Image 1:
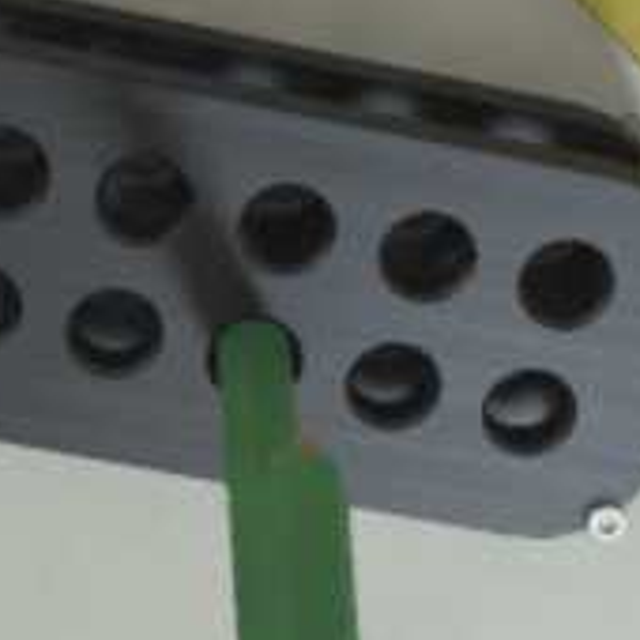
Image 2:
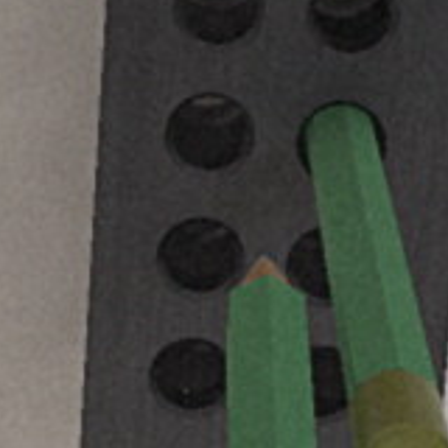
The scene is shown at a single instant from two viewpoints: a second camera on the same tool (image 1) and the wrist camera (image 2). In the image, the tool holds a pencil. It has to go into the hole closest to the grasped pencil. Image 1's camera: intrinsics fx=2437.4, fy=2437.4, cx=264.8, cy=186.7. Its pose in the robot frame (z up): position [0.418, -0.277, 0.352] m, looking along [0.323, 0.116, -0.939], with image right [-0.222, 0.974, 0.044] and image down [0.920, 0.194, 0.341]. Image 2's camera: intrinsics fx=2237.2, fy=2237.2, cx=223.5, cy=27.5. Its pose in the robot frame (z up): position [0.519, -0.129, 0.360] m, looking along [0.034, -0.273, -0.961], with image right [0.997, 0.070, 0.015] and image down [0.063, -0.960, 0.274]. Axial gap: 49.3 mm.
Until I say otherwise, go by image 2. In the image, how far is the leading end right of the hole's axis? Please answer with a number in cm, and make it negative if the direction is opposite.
0.6
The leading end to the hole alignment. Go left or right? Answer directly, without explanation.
left
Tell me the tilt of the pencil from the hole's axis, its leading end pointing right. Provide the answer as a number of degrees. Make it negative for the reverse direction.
1
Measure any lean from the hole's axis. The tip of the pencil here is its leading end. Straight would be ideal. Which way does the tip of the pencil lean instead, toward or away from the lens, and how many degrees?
Toward the lens, 3°
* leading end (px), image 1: [301, 431]
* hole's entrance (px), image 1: [286, 230]
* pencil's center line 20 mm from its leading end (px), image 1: [303, 507]
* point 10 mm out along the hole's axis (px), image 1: [290, 257]
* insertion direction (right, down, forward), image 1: [-0.04, -0.34, 0.94]
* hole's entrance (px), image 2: [209, 136]
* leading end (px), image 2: [263, 259]
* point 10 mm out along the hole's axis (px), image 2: [210, 158]
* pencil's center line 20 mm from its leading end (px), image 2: [266, 329]
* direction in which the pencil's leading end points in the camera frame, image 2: [0.00, -0.32, 0.95]
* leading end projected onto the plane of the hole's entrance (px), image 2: [252, 135]
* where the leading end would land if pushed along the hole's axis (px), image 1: [280, 274]
